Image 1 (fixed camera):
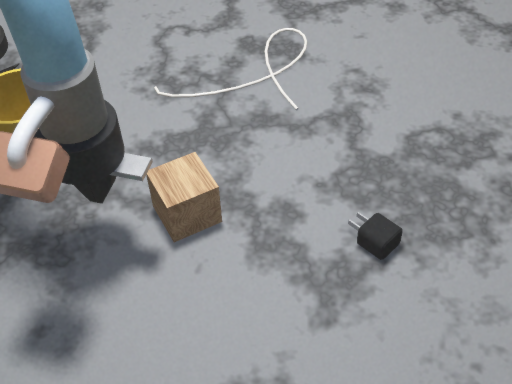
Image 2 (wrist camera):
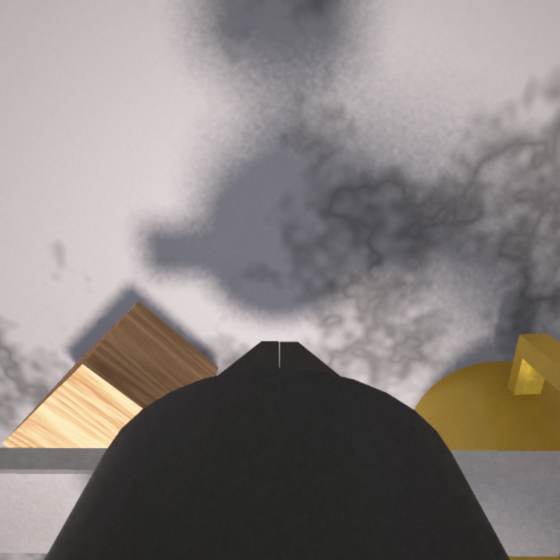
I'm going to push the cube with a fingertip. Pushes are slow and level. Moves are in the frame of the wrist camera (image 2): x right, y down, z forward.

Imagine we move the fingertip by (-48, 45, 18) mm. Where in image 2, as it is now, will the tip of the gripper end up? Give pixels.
(160, 452)

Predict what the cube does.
It slides, and turns clockwise by about 25° (seen from above).

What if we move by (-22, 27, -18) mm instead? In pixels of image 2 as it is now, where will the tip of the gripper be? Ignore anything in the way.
(206, 451)

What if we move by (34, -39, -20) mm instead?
(391, 232)

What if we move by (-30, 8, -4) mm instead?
(192, 376)

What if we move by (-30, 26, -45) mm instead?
(146, 502)
